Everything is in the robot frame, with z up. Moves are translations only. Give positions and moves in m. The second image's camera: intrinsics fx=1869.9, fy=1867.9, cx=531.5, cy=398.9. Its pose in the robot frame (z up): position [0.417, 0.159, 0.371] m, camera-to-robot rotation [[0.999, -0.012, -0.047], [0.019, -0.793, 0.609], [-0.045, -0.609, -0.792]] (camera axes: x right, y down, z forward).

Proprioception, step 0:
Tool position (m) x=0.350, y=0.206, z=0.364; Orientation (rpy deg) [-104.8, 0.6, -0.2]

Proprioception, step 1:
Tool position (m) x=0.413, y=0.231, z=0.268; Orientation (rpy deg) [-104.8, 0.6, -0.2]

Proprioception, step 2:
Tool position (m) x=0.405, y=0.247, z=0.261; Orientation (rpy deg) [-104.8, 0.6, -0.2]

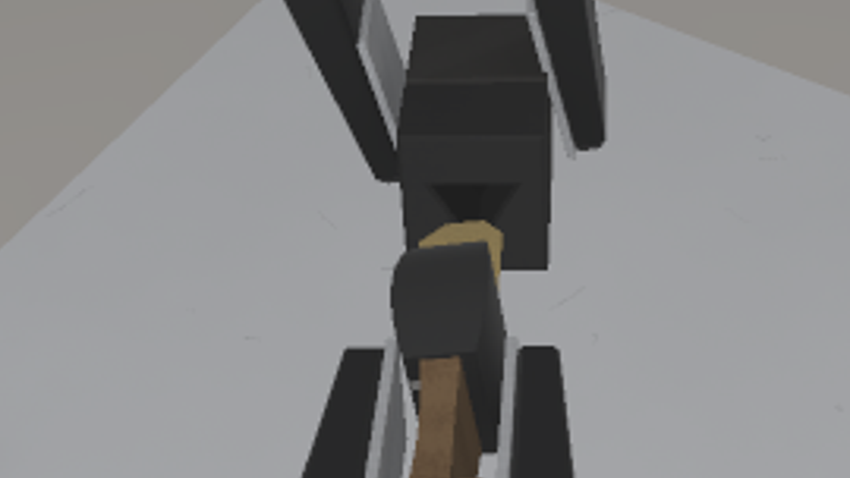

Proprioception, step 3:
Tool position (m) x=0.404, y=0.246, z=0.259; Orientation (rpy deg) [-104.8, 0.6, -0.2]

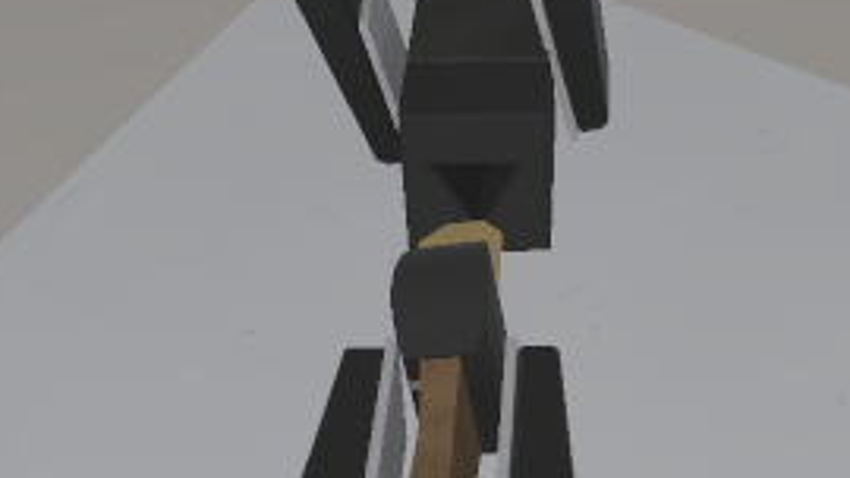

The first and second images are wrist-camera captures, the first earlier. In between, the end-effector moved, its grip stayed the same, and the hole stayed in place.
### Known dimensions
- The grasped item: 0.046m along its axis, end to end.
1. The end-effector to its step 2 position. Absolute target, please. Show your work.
Now at x=0.404, y=0.246, z=0.259
Move by x=0.001, y=0.001, z=0.002
x: 0.404 + 0.001 = 0.405
y: 0.246 + 0.001 = 0.247
z: 0.259 + 0.002 = 0.261
Final answer: x=0.405, y=0.247, z=0.261
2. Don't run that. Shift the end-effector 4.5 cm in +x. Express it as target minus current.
x=0.045, y=0.000, z=0.000
